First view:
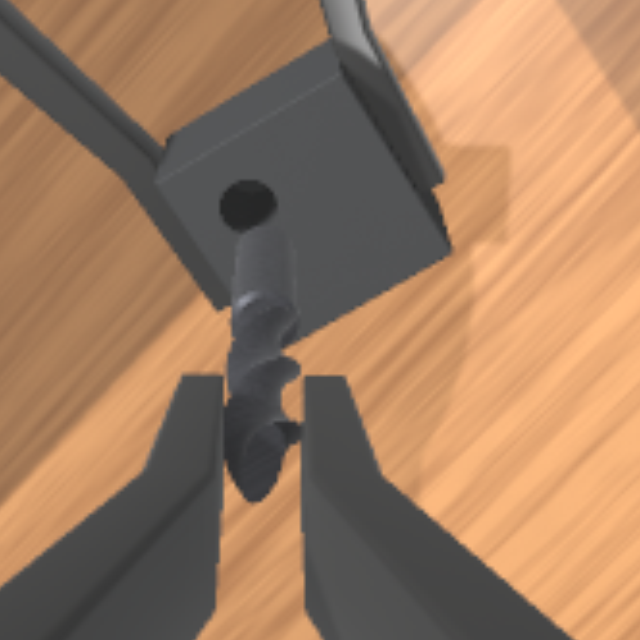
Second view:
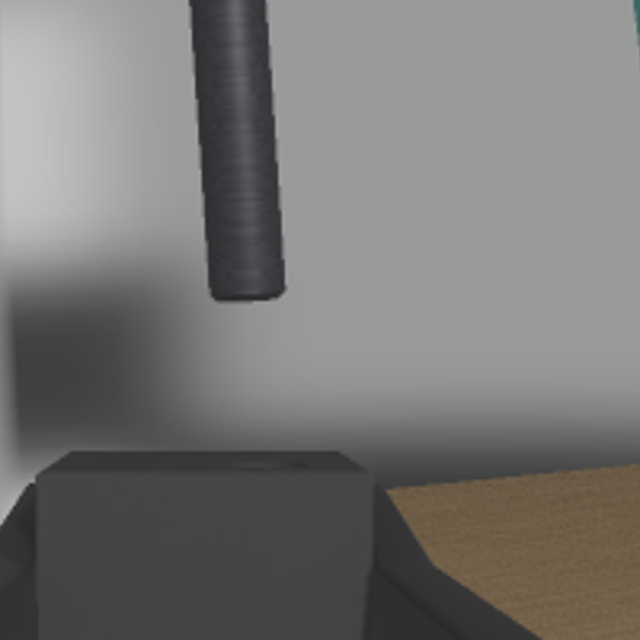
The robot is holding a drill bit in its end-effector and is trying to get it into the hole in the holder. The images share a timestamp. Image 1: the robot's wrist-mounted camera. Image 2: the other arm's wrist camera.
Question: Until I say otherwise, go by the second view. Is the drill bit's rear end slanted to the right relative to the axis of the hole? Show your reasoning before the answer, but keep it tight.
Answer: Leading end at (248, 300)
30 mm back along its center line: (230, 38)
If it were straight, that would be at (247, 42)
The difference has a component of 16.7 px to the left
At about 8.77 px/mm, that's 16.7 / 8.77 = 1.9 mm
Its rear end leans asin(1.9 / 30) = 4° that way, so its leading end points to the right
=> no

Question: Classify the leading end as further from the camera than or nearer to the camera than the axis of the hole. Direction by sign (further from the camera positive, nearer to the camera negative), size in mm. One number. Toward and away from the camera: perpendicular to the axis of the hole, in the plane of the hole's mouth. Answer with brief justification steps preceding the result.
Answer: The second view: leading end at (248, 300), hole at (265, 464)
The first view: leading end at (265, 251), hole at (248, 207)
Let g be the gap along the axis, d the offset away from the second view's camera, and s the offset to the right in the second view
s ≈ -2.0 mm
In the second view it looks 18.6 mm out along the axis: 1.0 g + 0.08 d = 18.6
In the first view it looks 6.6 mm out along the axis: 0.31 g + 0.79 d + 0.53 s = 6.6
Solving: g = 18.4 mm, d = 2.5 mm
=> 2.5

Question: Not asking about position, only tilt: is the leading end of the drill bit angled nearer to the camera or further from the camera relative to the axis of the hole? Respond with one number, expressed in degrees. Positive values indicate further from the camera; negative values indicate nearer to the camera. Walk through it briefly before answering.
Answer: Leading end at (248, 300)
30 mm back along its center line: (230, 38)
If it were straight, that would be at (247, 42)
The difference has a component of 5.8 px nearer to the camera
At about 2.05 px/mm, that's 5.8 / 2.05 = 2.8 mm
Its rear end leans asin(2.8 / 30) = 5° that way, so its leading end points further from the camera
=> 5

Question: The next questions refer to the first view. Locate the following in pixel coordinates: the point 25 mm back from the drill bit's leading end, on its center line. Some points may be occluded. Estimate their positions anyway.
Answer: (264, 292)

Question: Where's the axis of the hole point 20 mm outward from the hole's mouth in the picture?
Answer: (245, 247)

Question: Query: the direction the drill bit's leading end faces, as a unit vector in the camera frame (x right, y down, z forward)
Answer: [-0.01, -0.28, 0.96]

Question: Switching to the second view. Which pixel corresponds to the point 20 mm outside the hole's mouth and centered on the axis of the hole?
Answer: (265, 285)

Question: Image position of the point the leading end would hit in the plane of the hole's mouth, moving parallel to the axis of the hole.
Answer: (247, 463)

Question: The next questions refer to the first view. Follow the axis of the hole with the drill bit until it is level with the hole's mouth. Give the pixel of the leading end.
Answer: (266, 213)
